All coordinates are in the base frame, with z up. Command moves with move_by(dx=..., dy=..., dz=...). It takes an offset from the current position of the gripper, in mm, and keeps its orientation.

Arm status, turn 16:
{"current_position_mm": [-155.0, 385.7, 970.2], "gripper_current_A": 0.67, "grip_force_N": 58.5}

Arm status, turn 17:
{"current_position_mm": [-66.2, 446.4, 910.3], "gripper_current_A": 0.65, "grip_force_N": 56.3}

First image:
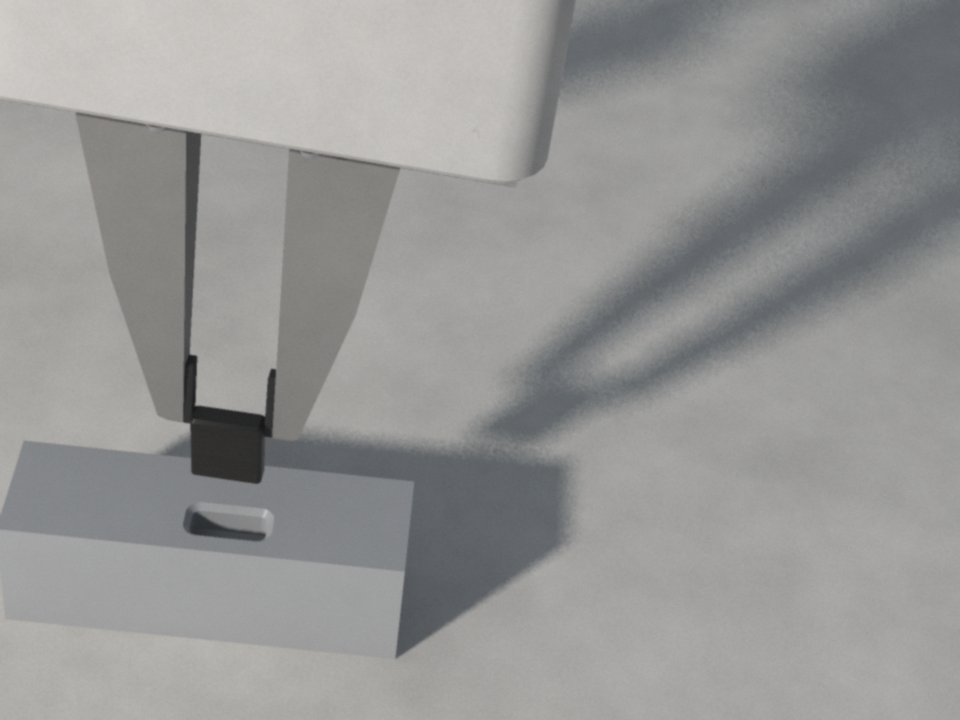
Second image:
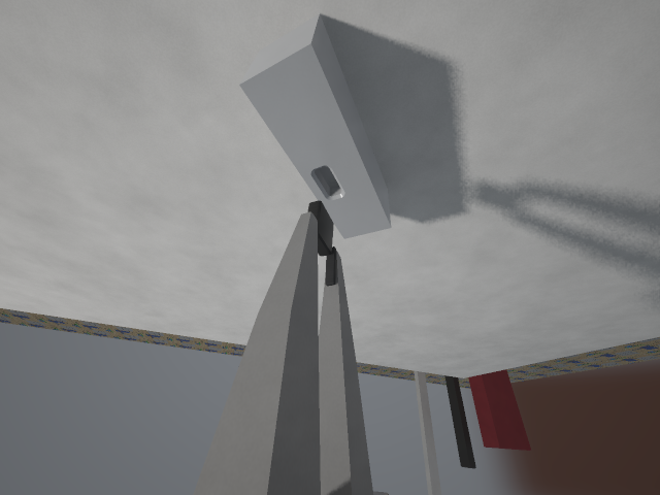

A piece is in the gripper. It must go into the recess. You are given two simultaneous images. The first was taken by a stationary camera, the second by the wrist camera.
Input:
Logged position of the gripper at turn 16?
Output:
[-155.0, 385.7, 970.2]

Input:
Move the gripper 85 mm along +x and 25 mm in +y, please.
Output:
move_by(dx=85.0, dy=25.0, dz=0.0)

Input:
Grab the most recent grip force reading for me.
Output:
56.3 N
